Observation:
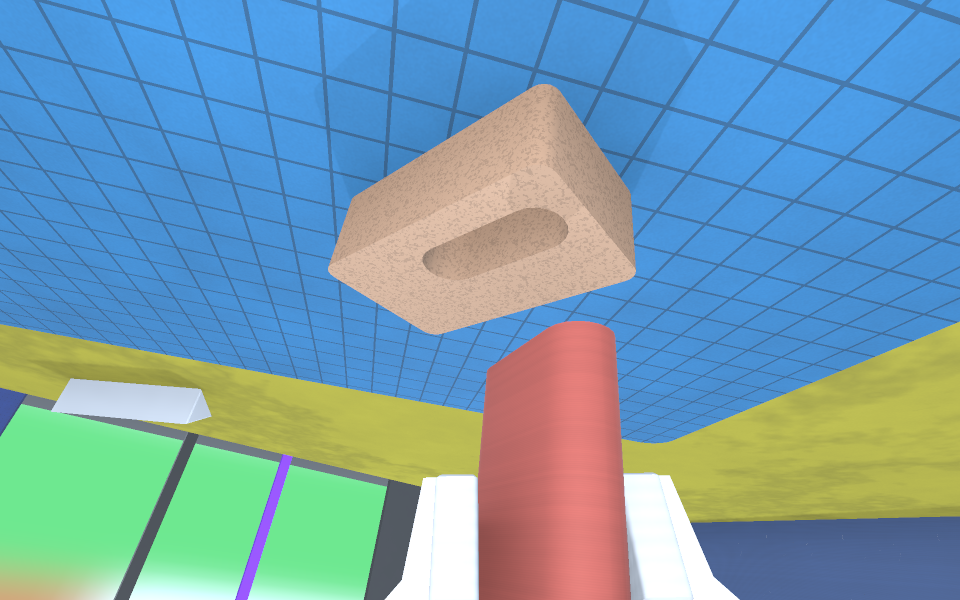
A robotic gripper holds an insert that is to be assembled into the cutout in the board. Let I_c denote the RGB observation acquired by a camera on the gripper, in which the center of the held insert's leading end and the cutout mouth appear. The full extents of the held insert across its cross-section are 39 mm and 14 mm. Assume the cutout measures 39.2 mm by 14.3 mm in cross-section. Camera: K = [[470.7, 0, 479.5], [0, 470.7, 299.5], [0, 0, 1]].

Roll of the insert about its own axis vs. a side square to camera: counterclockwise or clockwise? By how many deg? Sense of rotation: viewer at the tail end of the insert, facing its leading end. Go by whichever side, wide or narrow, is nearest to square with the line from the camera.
31° clockwise
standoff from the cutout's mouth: 23.5 mm
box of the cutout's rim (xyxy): [422, 208, 567, 279]

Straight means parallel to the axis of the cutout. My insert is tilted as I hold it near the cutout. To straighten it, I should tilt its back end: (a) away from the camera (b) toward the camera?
b

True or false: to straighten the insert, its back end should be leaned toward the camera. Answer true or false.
true
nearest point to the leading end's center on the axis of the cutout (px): [478, 337]

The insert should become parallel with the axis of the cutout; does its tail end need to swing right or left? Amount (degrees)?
2° left

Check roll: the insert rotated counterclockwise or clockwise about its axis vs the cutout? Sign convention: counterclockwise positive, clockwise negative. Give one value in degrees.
26

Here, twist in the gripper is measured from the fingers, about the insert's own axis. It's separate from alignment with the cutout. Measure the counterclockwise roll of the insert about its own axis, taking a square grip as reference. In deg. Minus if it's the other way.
-25
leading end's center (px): [544, 357]
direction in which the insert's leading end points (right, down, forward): [0.09, -0.86, 0.49]
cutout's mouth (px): [490, 248]
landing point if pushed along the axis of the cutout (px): [548, 269]
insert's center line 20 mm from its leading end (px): [541, 451]

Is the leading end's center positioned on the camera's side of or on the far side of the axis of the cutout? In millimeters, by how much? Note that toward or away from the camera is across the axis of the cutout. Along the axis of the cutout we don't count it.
6.6 mm to the far side

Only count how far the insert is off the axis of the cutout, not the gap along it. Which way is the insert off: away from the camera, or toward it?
away
